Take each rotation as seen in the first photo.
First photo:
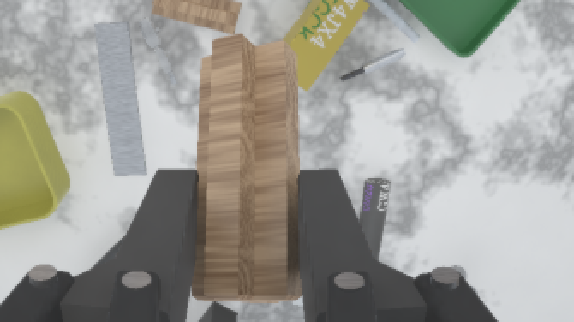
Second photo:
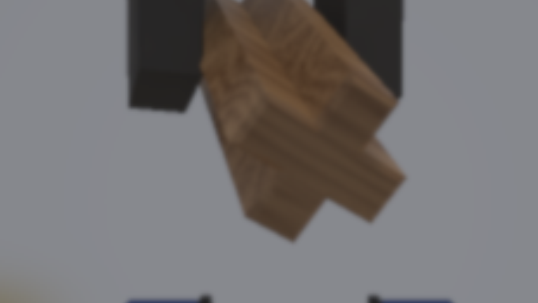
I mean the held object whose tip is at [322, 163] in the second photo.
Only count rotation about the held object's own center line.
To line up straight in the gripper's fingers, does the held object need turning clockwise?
Yes
